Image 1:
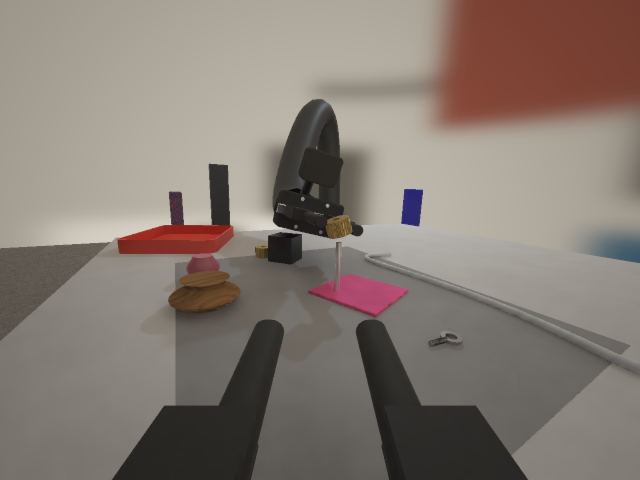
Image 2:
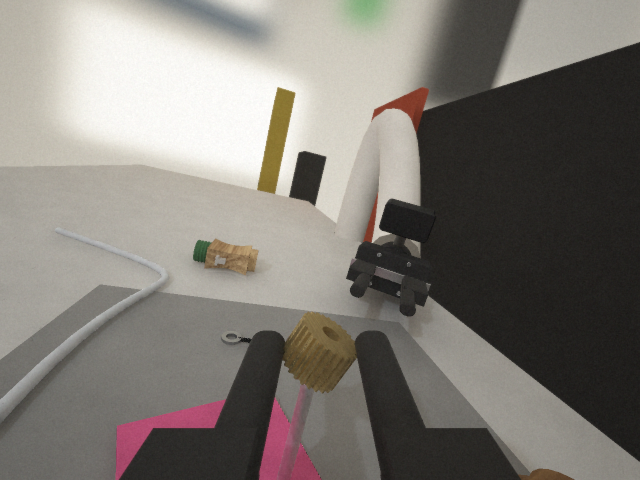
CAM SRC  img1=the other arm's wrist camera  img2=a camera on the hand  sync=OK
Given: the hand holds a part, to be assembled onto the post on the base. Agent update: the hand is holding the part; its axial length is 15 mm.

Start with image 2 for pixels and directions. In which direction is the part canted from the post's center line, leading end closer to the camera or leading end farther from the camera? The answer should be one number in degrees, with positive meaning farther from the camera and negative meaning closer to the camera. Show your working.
Leading end at (308, 365)
10 mm back along its center line: (323, 344)
If it were straight, that would be at (314, 341)
The difference has a component of 0.7 px farther from the camera
At about 1.51 px/mm, that's 0.7 / 1.51 = 0.5 mm
Its tail end leans asin(0.5 / 10) = 3° that way, so its leading end points closer to the camera
Answer: -3
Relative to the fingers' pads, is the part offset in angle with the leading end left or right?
left
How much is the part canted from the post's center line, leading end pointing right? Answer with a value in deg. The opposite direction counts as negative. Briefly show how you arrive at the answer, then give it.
Leading end at (308, 365)
10 mm back along its center line: (323, 344)
If it were straight, that would be at (314, 341)
The difference has a component of 9.2 px right
At about 2.81 px/mm, that's 9.2 / 2.81 = 3.3 mm
Its tail end leans asin(3.3 / 10) = 19° that way, so its leading end points left
Answer: -19
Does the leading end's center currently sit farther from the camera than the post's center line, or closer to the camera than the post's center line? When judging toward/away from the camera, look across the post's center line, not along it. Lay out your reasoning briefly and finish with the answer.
Image 2: leading end at (308, 365), post at (309, 381)
Image 1: leading end at (340, 234), post at (338, 242)
Let g be the gap along the axis, d the offset away from image 2's camera, and s the offset to the right in image 2
s ≈ -1.7 mm
In image 2 it looks 4.9 mm out along the axis: 0.8 g + 0.61 d + 0.01 s = 4.9
In image 1 it looks 7.9 mm out along the axis: 0.98 g - 0.19 d - 0.05 s = 7.9
Solving: g = 7.6 mm, d = -1.9 mm
Answer: closer
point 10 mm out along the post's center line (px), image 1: (339, 231)
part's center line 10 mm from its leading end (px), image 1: (337, 224)
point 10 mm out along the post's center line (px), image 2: (315, 358)
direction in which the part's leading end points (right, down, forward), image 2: [-0.54, 0.82, 0.17]
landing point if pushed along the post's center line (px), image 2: (303, 383)
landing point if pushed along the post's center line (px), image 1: (340, 241)
